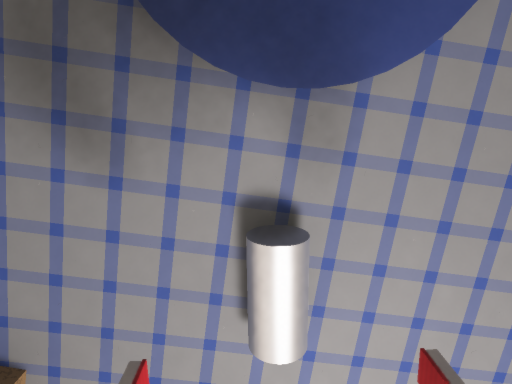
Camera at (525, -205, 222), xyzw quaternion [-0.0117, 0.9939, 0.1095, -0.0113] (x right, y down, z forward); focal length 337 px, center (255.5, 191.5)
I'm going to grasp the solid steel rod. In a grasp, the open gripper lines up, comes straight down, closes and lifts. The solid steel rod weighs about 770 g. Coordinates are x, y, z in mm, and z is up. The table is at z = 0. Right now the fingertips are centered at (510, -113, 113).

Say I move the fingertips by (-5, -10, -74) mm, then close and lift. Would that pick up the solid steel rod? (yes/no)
no

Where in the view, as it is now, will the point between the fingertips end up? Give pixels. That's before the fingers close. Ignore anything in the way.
(280, 262)

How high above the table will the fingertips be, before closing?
39 mm

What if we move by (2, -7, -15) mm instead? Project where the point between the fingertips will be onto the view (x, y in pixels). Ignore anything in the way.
(275, 329)

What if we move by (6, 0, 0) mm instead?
(267, 369)

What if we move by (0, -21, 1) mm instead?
(287, 320)

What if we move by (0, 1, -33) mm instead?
(277, 321)

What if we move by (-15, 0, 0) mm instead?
(323, 370)
